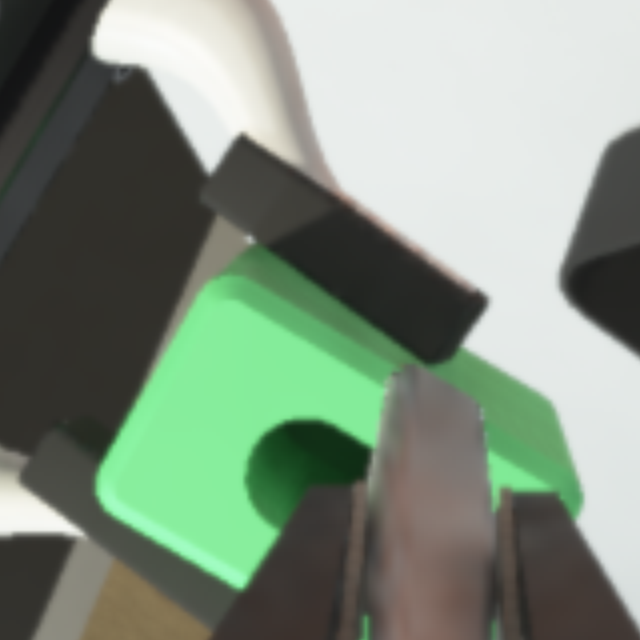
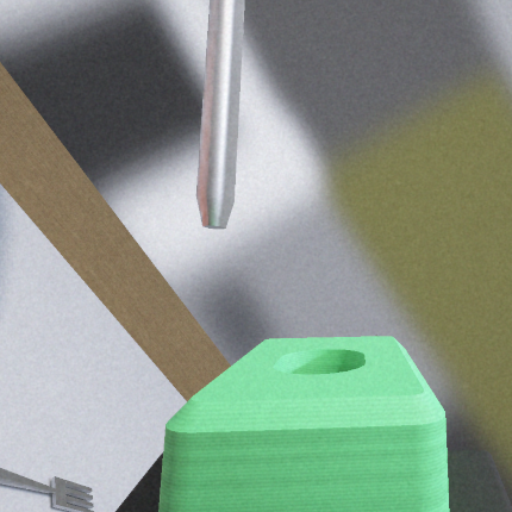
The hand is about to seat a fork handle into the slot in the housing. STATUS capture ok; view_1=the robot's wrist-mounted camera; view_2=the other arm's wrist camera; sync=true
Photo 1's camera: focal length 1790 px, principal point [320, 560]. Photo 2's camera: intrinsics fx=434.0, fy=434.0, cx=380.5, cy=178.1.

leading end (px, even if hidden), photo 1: [434, 394]
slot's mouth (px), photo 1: [327, 490]
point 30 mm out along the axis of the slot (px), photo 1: [301, 582]
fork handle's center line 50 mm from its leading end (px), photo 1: [431, 558]
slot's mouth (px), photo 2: [321, 360]
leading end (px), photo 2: [214, 227]
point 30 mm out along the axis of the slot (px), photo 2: [324, 134]
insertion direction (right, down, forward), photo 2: [0.01, 0.98, -0.20]
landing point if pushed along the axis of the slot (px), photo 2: [205, 359]
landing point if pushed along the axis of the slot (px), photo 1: [435, 359]
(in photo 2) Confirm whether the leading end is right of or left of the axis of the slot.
left
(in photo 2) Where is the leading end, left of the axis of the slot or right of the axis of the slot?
left
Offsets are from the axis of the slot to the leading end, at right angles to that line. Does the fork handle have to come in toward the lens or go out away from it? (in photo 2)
in
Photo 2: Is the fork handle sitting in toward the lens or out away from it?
out
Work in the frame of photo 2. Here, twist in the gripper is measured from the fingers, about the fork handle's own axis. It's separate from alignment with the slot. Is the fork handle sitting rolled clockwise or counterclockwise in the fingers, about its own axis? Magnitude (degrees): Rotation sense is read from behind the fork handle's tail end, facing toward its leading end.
clockwise, 30°
